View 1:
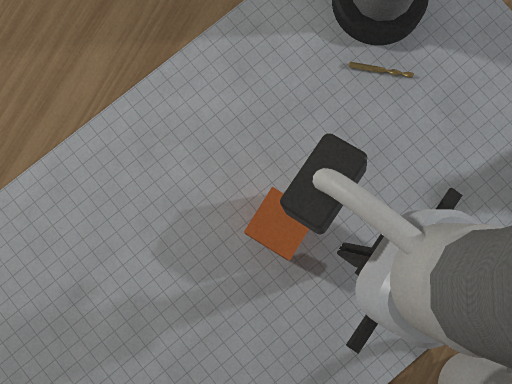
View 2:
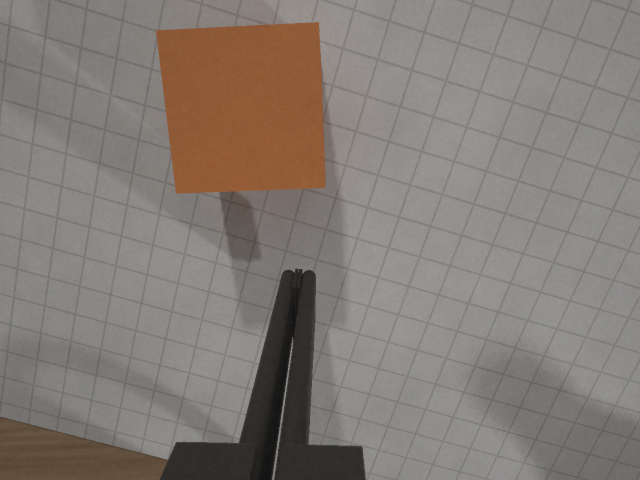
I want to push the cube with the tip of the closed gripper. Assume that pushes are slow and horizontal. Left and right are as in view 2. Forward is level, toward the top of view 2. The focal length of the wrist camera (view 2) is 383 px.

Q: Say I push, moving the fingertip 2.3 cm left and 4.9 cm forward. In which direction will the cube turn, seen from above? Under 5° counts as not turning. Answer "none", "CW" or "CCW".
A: CW

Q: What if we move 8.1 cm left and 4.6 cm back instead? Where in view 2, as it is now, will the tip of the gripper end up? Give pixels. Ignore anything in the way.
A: (110, 396)
